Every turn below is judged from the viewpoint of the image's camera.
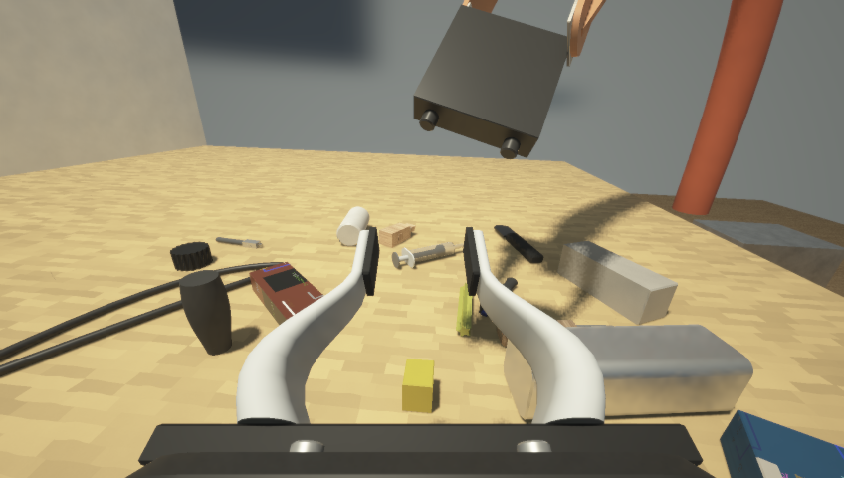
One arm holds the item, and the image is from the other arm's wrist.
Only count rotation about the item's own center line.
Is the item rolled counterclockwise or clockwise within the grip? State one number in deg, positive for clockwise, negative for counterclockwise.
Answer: 25
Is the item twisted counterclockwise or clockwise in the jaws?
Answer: clockwise
